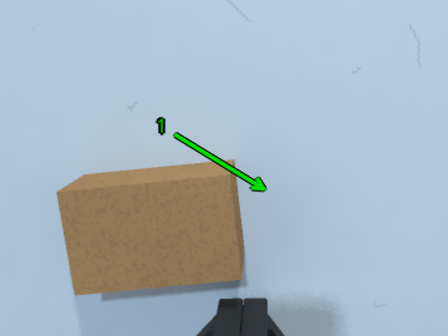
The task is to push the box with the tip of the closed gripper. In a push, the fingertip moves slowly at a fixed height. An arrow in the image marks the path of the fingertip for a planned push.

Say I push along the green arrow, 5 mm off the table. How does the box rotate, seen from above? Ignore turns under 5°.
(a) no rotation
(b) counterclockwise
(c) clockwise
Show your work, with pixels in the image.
The push goes from [175, 135] to [263, 188].
In the image, it goes mostly right.
The center of mass is at [158, 223]. Projected to the push's height, it's at [163, 217].
The push's line passes above the center of mass.
Pushing right, above the center of mass, turns it clockwise.
Answer: c
